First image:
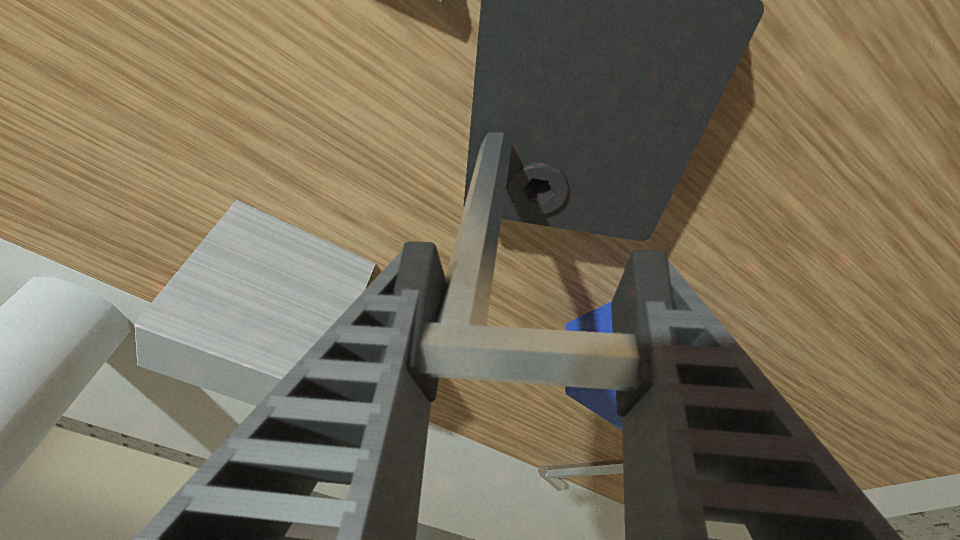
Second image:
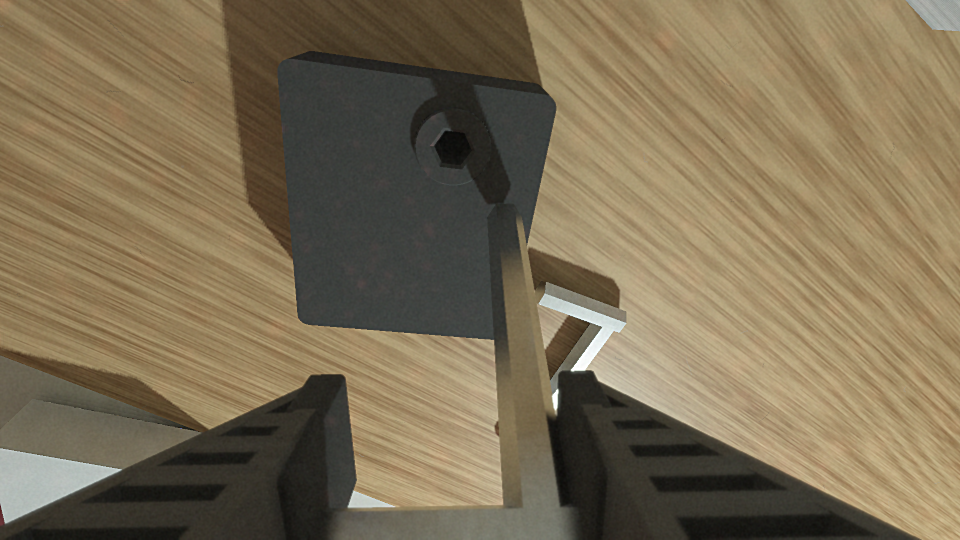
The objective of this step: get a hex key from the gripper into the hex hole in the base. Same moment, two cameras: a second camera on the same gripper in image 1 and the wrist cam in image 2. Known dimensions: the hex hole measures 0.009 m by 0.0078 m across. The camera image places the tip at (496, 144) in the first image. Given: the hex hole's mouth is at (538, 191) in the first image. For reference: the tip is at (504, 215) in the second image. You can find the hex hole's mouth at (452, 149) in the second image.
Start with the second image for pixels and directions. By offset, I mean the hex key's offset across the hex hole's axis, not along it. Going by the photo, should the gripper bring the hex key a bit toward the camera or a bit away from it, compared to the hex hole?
A bit toward the camera, 17.8 mm.
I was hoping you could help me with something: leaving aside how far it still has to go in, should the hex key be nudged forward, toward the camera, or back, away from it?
forward
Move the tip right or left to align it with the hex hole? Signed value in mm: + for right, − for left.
-10.4
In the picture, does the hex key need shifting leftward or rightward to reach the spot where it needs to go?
It needs shifting leftward.
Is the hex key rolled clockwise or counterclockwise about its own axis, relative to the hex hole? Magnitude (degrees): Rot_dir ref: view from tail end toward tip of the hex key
Counterclockwise, 8°
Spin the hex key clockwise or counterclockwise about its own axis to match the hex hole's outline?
Clockwise
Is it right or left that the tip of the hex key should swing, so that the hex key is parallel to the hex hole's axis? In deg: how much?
Left, 2°
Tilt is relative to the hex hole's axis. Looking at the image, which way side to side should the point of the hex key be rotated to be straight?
Left
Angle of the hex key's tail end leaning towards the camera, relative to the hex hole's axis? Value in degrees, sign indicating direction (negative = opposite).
-6
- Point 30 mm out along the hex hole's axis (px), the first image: (532, 260)
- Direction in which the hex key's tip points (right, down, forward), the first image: [0.11, -0.63, 0.77]
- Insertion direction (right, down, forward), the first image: [0.13, -0.72, 0.68]
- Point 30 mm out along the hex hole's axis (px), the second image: (451, 197)
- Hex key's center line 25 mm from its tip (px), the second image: (511, 278)
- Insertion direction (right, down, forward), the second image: [-0.04, -0.51, 0.86]
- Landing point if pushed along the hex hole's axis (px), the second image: (503, 213)
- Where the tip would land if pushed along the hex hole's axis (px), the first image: (496, 141)
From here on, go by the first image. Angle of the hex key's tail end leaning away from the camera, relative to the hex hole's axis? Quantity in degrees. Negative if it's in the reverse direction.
-7
